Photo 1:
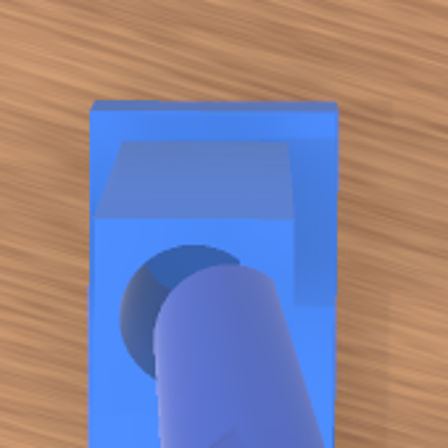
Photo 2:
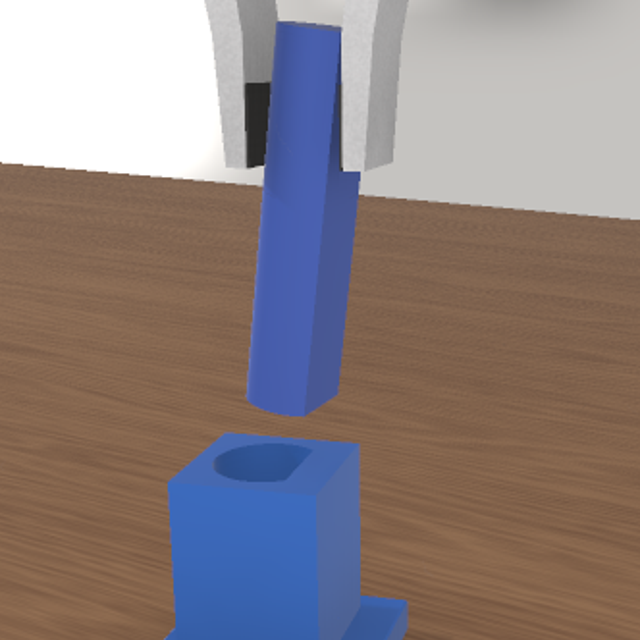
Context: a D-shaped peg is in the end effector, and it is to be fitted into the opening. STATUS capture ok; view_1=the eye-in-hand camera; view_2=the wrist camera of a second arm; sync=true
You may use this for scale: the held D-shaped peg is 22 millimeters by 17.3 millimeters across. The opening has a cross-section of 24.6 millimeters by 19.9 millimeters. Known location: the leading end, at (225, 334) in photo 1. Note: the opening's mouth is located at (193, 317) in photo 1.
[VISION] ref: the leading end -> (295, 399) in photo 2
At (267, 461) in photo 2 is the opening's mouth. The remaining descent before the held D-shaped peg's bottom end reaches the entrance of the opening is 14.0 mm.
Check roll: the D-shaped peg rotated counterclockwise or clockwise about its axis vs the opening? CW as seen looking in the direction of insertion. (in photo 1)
clockwise
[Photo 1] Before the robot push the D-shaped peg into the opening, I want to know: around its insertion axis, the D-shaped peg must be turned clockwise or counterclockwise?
Counterclockwise
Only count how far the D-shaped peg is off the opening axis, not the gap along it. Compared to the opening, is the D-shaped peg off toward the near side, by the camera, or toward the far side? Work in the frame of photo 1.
Toward the near side, 4.3 mm.
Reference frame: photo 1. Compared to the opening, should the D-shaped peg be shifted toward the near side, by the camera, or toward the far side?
Toward the far side, 4.3 mm.
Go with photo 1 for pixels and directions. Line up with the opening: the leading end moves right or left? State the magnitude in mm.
left, 5.4 mm
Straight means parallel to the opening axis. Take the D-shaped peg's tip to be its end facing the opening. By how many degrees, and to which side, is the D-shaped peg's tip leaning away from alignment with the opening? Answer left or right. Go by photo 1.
7 degrees, left
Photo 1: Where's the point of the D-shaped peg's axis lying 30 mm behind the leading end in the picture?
(246, 442)
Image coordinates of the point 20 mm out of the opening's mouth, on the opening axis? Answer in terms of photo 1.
(186, 378)
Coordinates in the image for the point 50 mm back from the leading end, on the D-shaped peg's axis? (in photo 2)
(316, 176)
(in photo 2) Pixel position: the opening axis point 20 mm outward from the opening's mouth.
(264, 376)
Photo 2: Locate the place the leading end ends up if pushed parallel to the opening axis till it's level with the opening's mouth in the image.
(297, 458)
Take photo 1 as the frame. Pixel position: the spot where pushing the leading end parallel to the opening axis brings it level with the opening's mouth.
(227, 294)
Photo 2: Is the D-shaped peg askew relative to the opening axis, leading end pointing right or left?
left
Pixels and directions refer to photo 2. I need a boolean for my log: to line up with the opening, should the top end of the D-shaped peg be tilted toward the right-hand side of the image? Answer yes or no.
no
